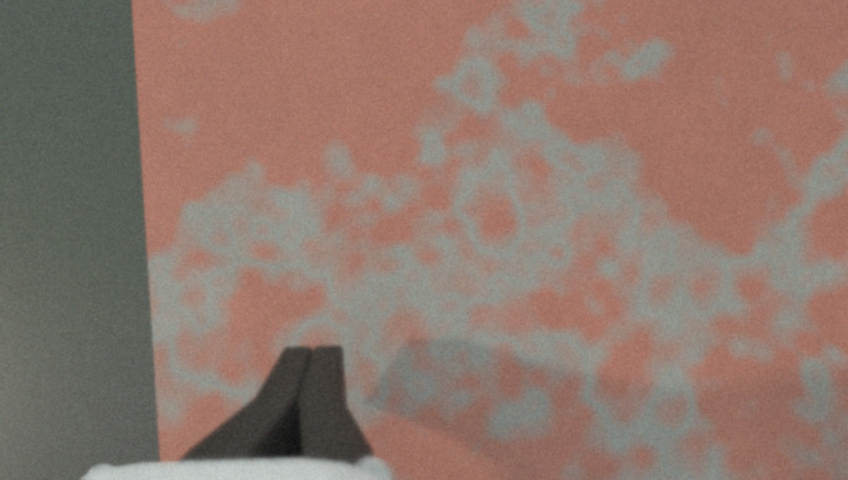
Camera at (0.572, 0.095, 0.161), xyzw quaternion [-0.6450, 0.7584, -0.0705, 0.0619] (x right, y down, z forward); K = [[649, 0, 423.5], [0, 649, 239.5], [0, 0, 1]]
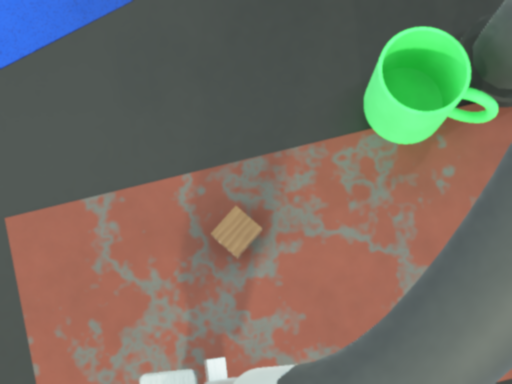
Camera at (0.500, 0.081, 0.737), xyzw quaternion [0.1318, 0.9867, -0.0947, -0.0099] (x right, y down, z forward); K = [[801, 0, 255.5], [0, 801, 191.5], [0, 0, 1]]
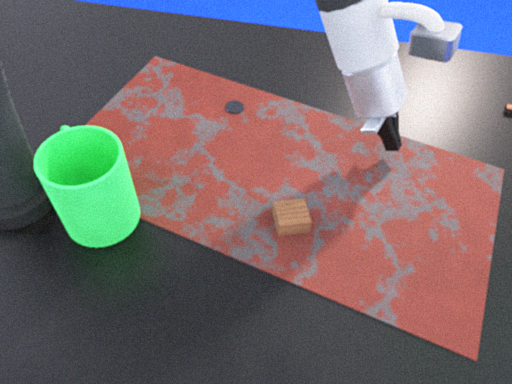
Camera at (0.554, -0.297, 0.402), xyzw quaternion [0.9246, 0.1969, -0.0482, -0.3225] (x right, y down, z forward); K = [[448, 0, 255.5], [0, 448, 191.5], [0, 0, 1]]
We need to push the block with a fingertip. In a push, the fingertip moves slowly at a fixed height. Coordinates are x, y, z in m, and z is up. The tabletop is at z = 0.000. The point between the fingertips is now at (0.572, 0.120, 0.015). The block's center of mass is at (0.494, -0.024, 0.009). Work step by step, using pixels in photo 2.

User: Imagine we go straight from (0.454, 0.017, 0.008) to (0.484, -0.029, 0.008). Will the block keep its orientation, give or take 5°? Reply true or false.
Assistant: Center of mass: (236, 232)
Path: (290, 263) to (246, 225)
Looking along the push, its line passes 0.011 m right of the center of mass.
Pushing on the right turns it counterclockwise.
Answer: false
